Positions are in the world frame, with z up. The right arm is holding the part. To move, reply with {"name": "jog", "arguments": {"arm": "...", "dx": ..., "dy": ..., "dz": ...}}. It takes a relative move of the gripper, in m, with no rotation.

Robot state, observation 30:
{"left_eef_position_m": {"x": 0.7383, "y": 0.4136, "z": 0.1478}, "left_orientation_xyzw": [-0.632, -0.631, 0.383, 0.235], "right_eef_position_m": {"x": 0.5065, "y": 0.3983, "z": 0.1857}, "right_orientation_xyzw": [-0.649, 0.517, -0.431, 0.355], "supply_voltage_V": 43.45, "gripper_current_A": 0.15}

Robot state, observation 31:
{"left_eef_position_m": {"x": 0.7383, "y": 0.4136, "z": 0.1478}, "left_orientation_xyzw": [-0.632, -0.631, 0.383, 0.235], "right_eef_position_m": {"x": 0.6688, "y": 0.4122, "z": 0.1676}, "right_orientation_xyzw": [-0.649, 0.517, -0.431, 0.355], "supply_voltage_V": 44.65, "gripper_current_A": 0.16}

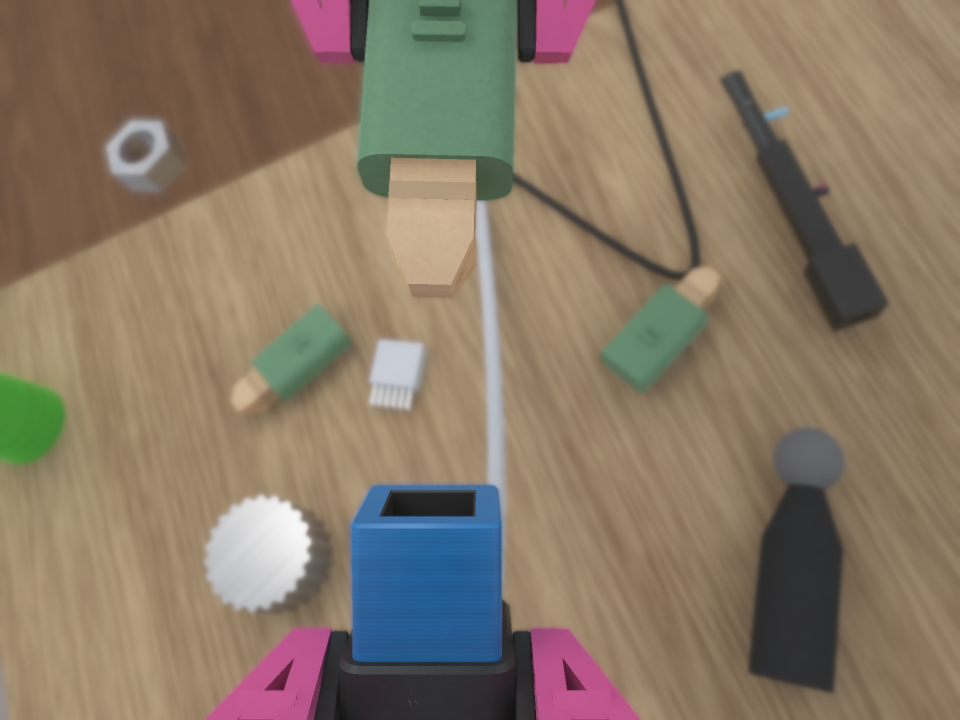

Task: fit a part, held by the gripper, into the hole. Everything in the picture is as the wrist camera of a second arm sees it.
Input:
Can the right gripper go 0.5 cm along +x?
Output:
{"name": "jog", "arguments": {"arm": "right", "dx": 0.0050, "dy": 0.0000, "dz": 0.0000}}
